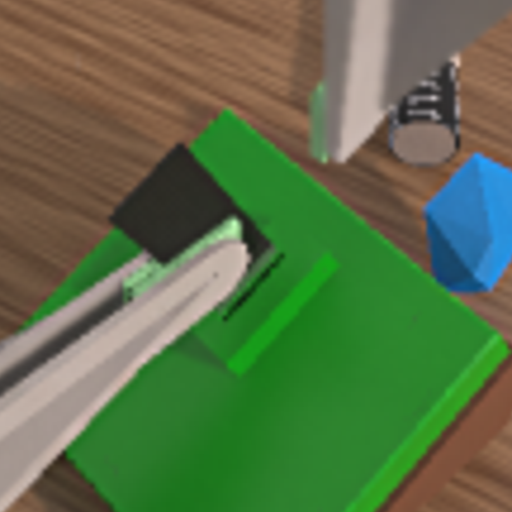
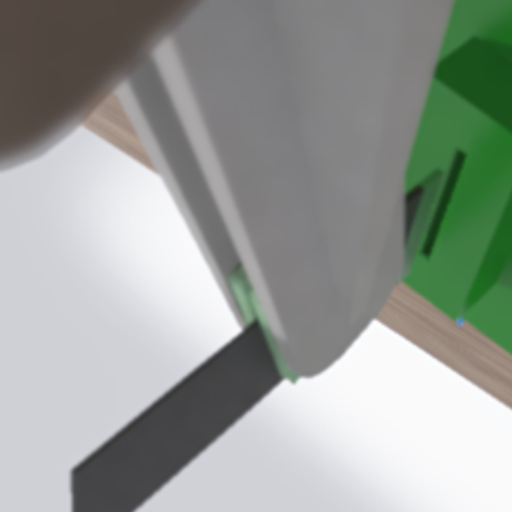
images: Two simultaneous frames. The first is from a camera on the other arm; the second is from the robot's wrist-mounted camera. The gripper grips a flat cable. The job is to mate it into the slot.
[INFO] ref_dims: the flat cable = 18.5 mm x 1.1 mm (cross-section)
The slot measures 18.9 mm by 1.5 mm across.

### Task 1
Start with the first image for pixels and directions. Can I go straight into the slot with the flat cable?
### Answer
Yes. It's lined up and straight, so guide it straight in.
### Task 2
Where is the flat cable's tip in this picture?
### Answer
(247, 280)
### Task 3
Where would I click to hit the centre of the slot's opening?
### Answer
(253, 285)
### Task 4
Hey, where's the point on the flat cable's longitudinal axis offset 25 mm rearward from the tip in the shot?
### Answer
(208, 242)
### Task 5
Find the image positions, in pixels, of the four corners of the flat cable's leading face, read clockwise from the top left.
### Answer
(274, 246), (278, 249), (220, 314), (216, 311)
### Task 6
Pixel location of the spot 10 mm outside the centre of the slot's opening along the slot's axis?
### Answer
(239, 272)
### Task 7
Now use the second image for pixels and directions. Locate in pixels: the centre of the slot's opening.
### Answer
(441, 207)
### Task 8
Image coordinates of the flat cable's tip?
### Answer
(422, 223)
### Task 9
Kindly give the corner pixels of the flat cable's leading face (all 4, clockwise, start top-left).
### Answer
(437, 167), (444, 172), (409, 273), (402, 268)
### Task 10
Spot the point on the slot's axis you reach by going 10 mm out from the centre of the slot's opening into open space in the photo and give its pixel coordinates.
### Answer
(394, 247)
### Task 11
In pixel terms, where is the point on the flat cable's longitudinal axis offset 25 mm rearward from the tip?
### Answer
(293, 333)
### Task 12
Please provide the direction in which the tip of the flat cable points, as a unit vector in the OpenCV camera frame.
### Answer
[0.58, -0.60, 0.55]
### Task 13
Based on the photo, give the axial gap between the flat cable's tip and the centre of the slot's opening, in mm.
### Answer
4.1
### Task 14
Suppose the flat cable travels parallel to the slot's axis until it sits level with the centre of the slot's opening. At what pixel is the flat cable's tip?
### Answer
(441, 207)
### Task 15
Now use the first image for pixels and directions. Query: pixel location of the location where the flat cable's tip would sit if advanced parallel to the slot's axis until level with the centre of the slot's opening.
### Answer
(253, 285)
